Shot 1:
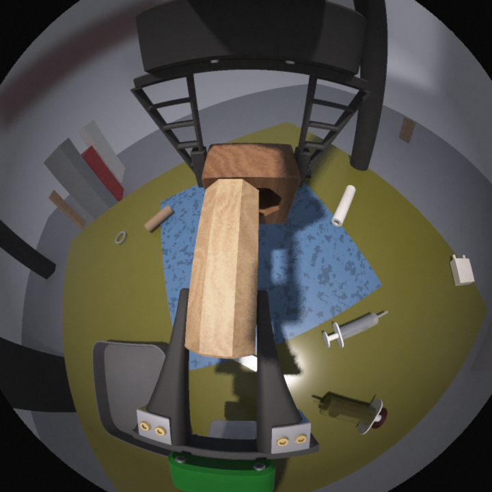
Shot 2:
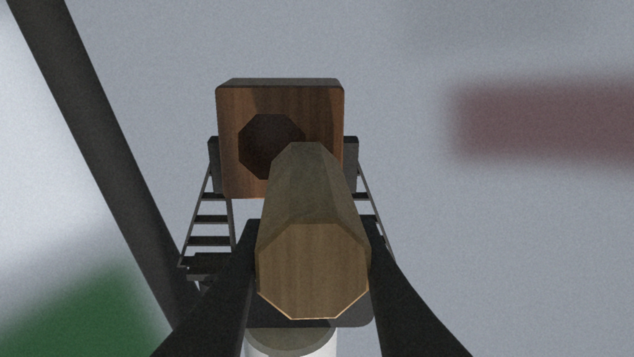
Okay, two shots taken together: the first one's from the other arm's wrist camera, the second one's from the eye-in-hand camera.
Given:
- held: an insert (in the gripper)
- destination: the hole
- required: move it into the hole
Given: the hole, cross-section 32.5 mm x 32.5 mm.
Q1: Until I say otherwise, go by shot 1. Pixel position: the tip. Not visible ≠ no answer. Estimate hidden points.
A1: (232, 194)
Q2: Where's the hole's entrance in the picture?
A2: (257, 203)
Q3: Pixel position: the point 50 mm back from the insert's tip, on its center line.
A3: (225, 274)
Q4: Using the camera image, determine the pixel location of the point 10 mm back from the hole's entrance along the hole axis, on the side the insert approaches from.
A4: (257, 215)
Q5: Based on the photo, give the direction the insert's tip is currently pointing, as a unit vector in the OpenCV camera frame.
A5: [0.04, -0.91, 0.41]
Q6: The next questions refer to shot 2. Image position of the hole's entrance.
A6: (271, 147)
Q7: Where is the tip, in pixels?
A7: (305, 173)
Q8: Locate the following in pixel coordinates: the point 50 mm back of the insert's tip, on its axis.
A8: (308, 215)
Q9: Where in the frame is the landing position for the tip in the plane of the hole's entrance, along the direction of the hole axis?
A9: (305, 171)
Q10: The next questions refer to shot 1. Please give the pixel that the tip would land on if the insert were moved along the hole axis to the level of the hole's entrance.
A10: (232, 192)
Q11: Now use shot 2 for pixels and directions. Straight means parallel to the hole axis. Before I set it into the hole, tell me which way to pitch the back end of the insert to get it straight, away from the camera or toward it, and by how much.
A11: Away from the camera by 2°
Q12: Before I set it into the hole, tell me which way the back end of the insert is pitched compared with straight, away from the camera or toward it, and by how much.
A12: Toward the camera by 2°
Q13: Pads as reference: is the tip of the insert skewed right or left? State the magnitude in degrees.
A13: left, 2°
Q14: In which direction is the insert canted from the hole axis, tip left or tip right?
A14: left
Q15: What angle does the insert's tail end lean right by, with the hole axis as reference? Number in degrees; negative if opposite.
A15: +2
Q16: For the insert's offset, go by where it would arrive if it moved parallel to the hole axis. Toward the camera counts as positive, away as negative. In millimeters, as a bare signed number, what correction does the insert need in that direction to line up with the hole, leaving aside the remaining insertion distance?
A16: 9.2
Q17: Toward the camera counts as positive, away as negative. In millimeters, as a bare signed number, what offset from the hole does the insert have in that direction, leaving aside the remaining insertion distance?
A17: -9.2
